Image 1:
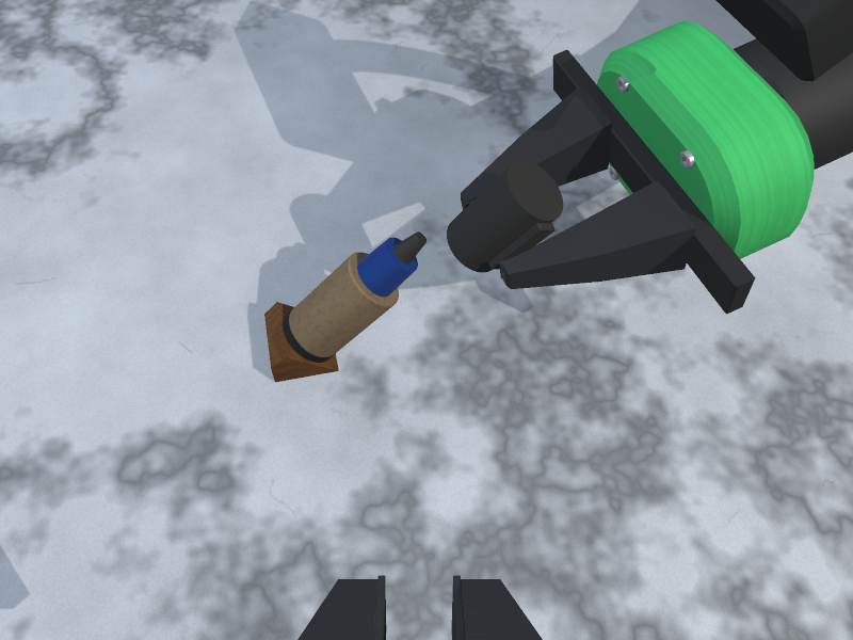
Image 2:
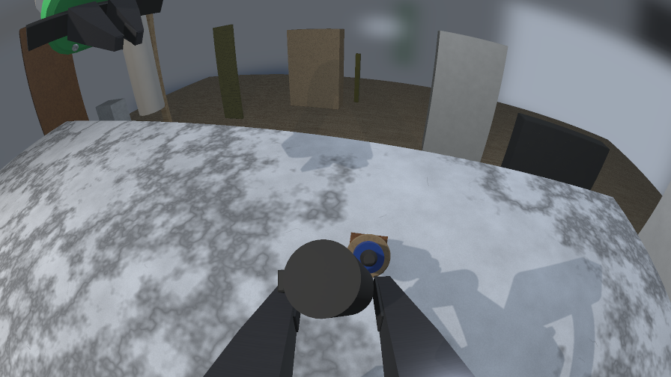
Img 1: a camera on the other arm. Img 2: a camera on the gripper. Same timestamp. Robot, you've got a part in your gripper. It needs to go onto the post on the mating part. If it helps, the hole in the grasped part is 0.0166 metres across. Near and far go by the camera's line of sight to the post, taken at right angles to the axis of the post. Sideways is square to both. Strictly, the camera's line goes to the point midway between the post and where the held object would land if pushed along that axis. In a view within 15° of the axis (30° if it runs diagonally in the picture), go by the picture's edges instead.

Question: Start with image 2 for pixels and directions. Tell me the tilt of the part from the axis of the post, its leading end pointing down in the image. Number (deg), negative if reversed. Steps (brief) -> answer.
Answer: Leading end at [346, 288]
30 mm back along its center line: [322, 279]
If it were straight, that would be at [338, 309]
The difference has a component of 28.8 px up in the image
At about 3.83 px/mm, that's 28.8 / 3.83 = 7.5 mm
Its rear end leans asin(7.5 / 30) = 14° that way, so its leading end points down in the image
Final answer: 14

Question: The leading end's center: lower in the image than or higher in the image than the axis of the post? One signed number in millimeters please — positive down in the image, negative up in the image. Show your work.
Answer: Leading end at [346, 288], post at [369, 259]
Gap along the axis ≈ 10.7 mm
Pushed straight on, it lands at [348, 283]
Its miss has a component of 23.8 px down in the image
Scale that way ≈ 2.44 px/mm
Offset = 23.8 / 2.44 = 9.8 mm
Final answer: 9.8

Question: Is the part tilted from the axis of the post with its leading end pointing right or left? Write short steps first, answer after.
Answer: Leading end at [346, 288]
30 mm back along its center line: [322, 279]
If it were straight, that would be at [338, 309]
The difference has a component of 17.1 px left
At about 3.99 px/mm, that's 17.1 / 3.99 = 4.3 mm
Its rear end leans asin(4.3 / 30) = 8° that way, so its leading end points right
Final answer: Right

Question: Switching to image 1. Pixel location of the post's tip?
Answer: [421, 237]

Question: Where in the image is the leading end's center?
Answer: [472, 244]

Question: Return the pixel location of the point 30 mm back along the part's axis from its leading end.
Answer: [532, 193]

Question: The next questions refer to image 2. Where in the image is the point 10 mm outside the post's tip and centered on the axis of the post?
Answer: [369, 261]

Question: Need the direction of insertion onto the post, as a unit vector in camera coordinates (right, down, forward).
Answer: [0.11, 0.21, 0.97]

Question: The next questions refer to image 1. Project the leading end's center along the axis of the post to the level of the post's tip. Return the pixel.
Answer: [449, 264]

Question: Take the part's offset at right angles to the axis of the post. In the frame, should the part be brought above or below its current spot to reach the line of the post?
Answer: Above
